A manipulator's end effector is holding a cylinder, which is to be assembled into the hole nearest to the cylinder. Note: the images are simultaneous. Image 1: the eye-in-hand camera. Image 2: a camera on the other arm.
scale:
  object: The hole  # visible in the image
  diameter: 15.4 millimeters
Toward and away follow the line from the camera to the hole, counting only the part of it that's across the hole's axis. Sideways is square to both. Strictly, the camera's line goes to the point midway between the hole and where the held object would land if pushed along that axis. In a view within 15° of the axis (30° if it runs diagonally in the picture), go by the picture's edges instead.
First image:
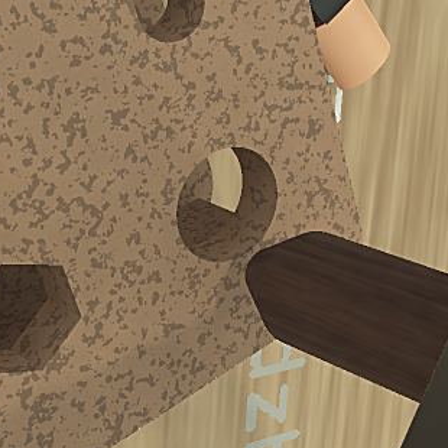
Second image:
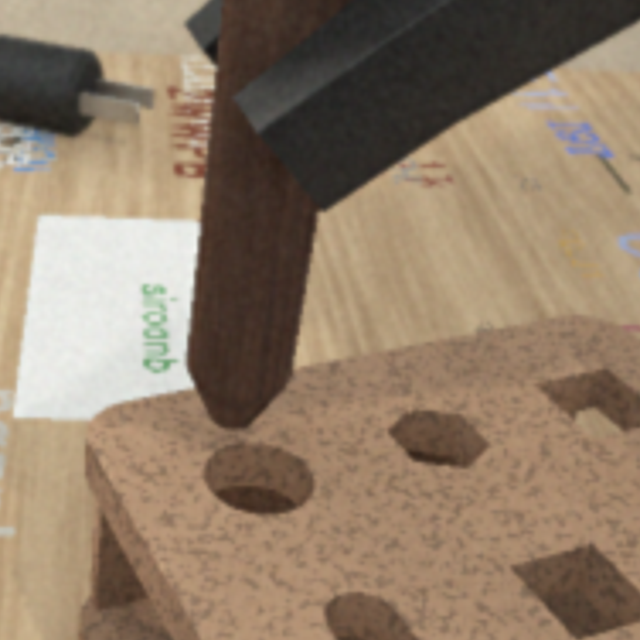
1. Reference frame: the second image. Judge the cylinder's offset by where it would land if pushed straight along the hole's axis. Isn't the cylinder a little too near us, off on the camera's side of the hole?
No
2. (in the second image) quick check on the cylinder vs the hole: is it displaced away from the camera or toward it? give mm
away from the camera, 8 mm
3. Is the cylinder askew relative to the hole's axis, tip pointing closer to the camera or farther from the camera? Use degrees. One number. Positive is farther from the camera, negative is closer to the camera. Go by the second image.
2
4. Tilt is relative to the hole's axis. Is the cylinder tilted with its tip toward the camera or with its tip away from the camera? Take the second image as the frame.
It's tilted 2° with its tip away from the camera.
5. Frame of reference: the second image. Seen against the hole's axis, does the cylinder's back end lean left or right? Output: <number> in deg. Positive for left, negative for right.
-1
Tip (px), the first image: (265, 271)
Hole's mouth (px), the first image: (228, 205)
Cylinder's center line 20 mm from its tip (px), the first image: (365, 310)
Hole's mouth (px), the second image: (258, 477)
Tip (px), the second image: (231, 415)
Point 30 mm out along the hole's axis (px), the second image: (282, 290)
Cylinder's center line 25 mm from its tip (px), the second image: (251, 267)
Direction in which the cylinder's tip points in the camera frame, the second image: [-0.04, 0.83, 0.55]
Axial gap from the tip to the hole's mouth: 4 mm
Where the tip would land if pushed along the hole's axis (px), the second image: (229, 439)
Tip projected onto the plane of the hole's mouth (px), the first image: (246, 263)
